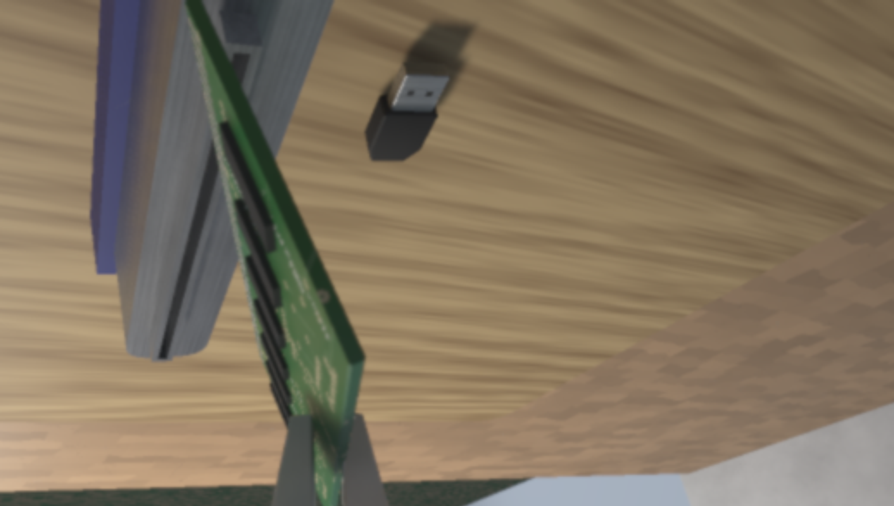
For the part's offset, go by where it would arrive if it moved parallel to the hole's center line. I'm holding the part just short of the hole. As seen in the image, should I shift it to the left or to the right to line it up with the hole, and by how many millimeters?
To the left, 8.9 mm
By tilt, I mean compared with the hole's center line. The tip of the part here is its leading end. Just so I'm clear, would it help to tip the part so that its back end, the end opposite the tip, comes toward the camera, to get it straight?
Yes
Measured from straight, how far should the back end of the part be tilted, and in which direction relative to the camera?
3°, toward the camera
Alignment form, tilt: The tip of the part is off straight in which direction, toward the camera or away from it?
The tip is off straight by 3° toward the camera.
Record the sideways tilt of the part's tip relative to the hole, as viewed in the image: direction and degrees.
Left, 12°
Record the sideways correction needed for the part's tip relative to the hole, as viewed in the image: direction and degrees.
Right, 12°
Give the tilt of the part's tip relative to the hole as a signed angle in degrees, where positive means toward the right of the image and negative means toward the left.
-12°
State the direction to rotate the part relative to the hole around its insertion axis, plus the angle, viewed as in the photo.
clockwise, 19°
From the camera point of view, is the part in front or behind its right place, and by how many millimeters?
In front, 27.5 mm
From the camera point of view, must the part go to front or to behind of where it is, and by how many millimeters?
To behind, 27.5 mm
